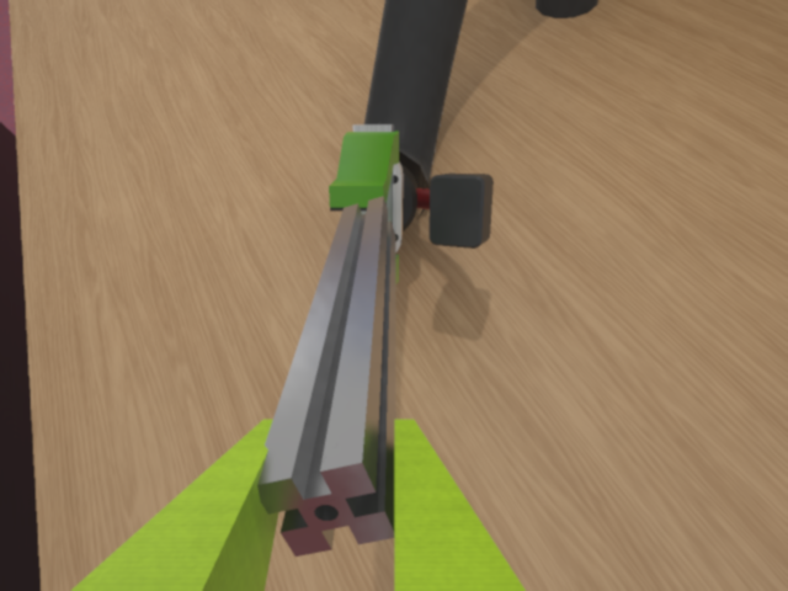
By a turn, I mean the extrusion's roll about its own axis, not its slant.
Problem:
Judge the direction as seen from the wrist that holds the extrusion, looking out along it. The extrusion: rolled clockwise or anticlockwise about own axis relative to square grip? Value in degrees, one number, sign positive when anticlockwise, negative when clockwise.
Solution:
17

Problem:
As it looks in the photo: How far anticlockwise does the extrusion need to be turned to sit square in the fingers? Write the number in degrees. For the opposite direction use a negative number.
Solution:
-17

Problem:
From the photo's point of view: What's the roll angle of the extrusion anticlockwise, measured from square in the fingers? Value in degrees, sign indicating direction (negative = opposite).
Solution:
17
